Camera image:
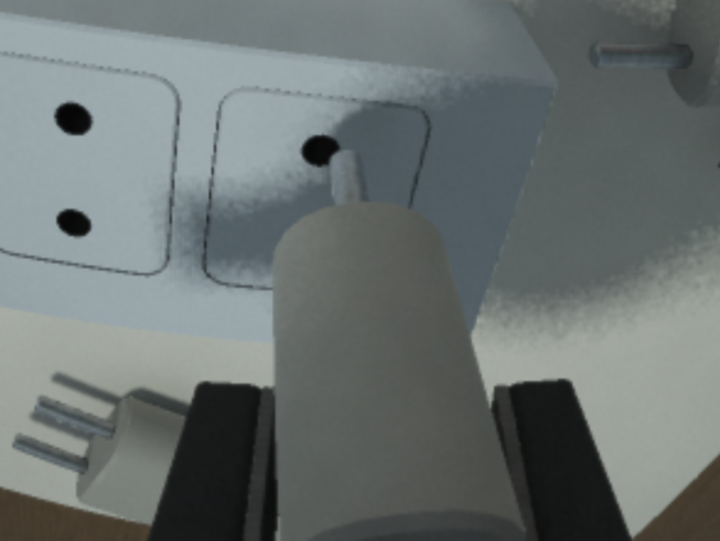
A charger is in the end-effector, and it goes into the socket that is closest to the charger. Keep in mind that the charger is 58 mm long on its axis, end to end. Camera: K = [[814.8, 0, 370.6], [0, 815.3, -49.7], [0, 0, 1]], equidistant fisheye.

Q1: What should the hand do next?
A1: Turn the charger 10 degrees clockwise, as seen from its tail end. Move the charger 5 mm left and 3 mm away from the camera. Then slide it straight in.

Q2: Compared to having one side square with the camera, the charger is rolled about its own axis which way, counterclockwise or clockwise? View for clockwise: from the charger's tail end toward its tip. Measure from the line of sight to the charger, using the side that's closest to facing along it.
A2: Clockwise

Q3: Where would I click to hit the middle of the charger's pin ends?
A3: (346, 217)

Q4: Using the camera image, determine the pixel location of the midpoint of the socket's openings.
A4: (310, 203)

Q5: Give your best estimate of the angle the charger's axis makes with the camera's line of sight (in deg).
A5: 39 degrees

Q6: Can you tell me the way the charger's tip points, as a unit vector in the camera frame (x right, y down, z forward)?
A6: [-0.10, -0.35, 0.93]

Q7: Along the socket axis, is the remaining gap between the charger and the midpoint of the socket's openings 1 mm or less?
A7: No

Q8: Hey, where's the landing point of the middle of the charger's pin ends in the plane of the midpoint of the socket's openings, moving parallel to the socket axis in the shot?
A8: (342, 185)

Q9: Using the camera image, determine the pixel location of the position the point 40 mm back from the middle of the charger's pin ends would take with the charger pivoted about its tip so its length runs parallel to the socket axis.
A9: (379, 458)

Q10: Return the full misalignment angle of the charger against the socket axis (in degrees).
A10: 0 degrees
